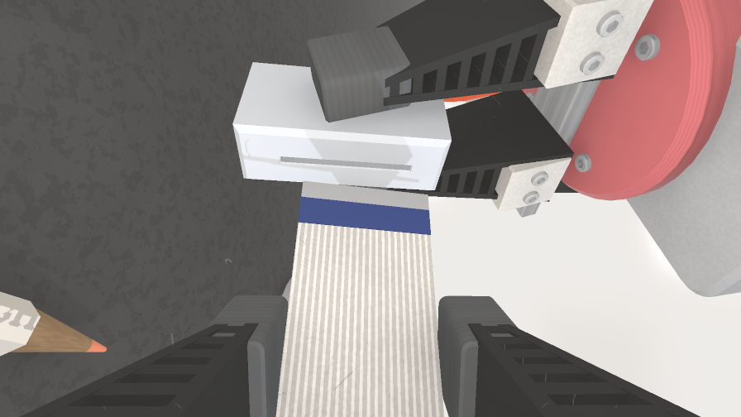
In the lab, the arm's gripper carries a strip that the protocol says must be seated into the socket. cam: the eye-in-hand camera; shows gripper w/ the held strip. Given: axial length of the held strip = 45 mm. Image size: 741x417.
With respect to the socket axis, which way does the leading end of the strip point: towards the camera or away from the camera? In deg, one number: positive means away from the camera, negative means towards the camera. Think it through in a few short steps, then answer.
If it were straight, the strip would be seen about 48° from end-on
It's seen about 56° from end-on
Its tail end leans 56 - 48 = 8° away from the camera, so its leading end points towards the camera
Answer: -8

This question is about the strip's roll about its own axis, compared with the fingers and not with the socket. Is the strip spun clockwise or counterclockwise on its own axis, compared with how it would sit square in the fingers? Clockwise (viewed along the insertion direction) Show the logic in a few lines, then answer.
Across its leading end, its midline runs from [304, 182] to [426, 195]
Square in the fingers, that would run from [304, 187] to [428, 190]
So it's rolled about 9° clockwise
Answer: clockwise

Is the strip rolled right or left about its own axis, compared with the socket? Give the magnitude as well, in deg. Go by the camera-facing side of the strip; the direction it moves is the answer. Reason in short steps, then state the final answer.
Across its leading end, its midline runs from [304, 182] to [426, 195]
Matched to the socket, that would run from [304, 185] to [427, 193]
So it's rolled about 5° right
Answer: 5° right

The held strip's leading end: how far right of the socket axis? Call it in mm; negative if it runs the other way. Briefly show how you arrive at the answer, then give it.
Leading end at [366, 189], socket at [346, 164]
Gap along the axis ≈ 3.8 mm
Pushed straight in, it lands at [366, 176]
Its miss has a component of 20.5 px right
Scale that way ≈ 4.54 px/mm
Offset = 20.5 / 4.54 = 4.5 mm
Answer: 4.5

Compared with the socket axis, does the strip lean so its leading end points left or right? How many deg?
1° right

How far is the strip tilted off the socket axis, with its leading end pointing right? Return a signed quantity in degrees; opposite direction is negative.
1

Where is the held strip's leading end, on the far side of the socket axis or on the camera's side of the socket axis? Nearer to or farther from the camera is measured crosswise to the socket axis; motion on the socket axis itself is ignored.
far side

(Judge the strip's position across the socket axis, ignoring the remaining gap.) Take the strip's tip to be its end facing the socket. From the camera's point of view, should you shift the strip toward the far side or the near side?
The near side
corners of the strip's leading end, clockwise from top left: [304, 180], [426, 194], [425, 196], [304, 183]
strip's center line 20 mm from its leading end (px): [365, 275]
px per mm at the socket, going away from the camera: 3.3
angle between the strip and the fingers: 50°
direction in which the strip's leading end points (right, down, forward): [0.01, -0.85, 0.52]
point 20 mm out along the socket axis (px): [343, 240]
